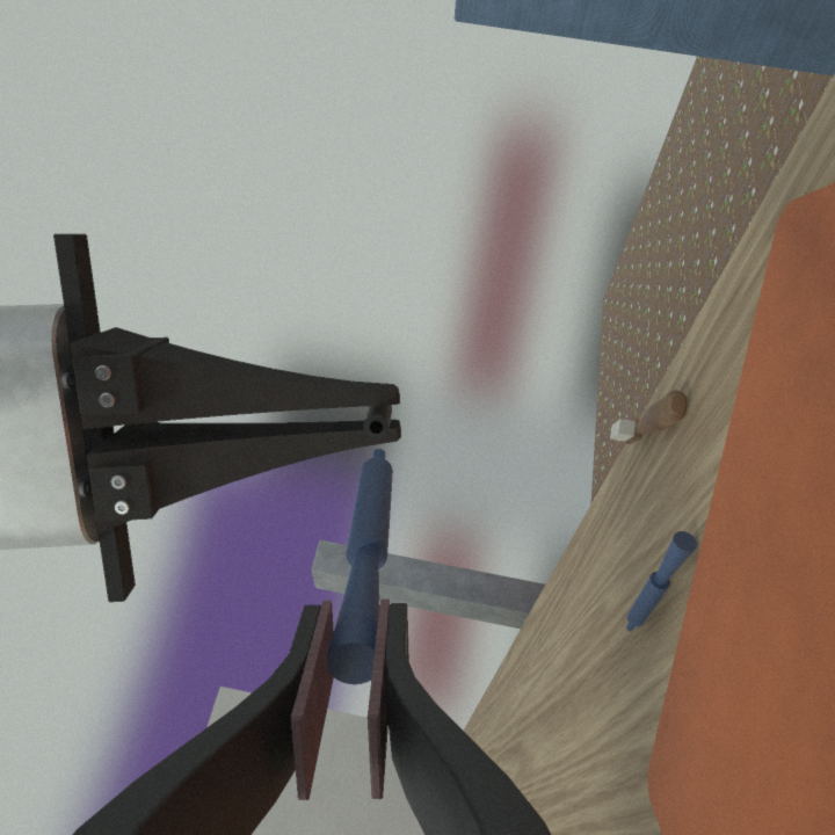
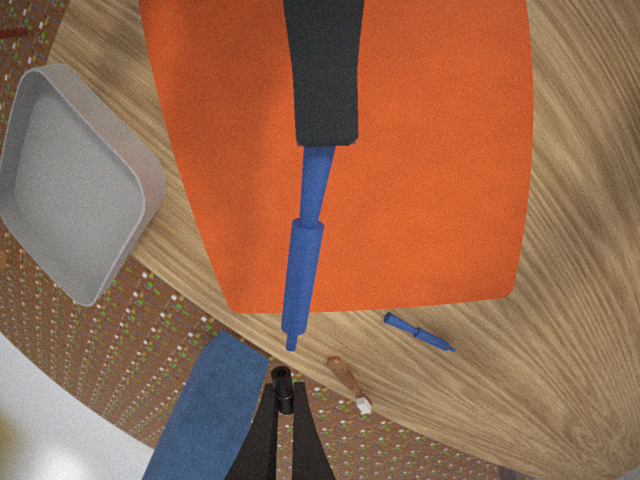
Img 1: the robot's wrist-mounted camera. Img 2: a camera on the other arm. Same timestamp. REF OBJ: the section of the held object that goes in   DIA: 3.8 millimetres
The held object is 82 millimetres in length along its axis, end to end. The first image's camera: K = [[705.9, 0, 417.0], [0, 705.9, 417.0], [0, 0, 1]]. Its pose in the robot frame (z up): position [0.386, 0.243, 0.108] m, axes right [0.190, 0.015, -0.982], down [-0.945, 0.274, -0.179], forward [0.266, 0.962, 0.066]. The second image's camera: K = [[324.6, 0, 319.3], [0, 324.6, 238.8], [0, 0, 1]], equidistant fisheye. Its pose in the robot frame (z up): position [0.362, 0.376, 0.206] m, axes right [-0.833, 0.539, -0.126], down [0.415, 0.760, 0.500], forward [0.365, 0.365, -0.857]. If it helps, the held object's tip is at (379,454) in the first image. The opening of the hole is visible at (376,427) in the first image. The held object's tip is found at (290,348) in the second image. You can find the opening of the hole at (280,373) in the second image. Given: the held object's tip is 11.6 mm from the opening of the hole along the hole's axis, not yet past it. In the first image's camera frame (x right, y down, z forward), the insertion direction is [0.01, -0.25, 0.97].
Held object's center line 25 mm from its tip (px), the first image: (373,500)
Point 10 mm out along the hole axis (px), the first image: (373,436)
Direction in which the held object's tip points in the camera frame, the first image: [0.01, -0.43, 0.90]
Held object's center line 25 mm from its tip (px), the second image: (298,291)
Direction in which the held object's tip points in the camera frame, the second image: [-0.15, 0.90, 0.40]
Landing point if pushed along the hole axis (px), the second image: (293,369)
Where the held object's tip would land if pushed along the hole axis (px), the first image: (381,442)
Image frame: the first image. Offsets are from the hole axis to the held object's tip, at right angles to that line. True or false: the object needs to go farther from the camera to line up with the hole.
False
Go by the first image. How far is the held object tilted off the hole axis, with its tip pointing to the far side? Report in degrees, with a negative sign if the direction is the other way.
-11
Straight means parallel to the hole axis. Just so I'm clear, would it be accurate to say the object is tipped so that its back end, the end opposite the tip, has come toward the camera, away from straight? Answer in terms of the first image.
No
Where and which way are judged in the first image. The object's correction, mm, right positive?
-3 mm
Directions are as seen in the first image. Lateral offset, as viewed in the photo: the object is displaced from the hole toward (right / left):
Right
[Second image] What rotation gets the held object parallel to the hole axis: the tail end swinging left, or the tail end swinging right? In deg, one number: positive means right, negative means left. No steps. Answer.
-11
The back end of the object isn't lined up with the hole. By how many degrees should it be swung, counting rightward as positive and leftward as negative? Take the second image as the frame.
-11°
